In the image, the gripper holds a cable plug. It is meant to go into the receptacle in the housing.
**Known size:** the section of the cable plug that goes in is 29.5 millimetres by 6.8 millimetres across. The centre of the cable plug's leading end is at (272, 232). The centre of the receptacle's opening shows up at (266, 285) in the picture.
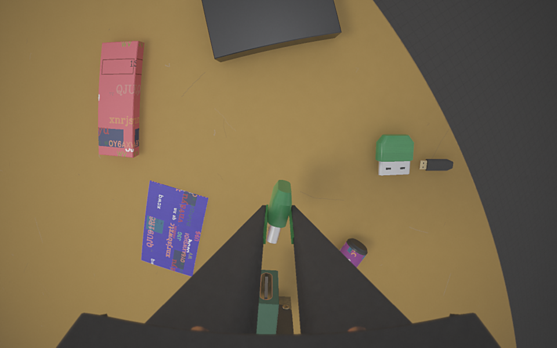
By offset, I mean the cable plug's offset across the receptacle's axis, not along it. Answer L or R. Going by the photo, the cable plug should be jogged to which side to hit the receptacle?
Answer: L
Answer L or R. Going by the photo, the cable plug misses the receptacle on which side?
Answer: R
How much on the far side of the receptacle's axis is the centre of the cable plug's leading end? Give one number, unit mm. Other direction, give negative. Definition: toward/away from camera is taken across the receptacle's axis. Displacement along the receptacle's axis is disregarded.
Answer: 5
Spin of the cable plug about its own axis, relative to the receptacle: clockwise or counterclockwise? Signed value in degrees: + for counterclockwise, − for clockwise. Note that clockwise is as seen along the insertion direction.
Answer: -1
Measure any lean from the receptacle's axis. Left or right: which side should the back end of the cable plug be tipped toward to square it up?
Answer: Left
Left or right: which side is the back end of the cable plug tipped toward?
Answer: Right
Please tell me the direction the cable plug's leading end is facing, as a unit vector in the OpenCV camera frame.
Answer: [-0.24, 0.93, 0.27]
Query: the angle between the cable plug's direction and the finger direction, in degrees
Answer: 90
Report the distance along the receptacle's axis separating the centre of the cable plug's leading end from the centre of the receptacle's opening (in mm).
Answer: 40
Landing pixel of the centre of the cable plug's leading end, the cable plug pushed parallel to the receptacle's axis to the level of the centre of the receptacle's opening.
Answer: (268, 281)
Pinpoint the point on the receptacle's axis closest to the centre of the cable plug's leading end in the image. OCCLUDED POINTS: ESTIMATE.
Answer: (269, 235)
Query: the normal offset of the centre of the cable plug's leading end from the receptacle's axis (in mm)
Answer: 5
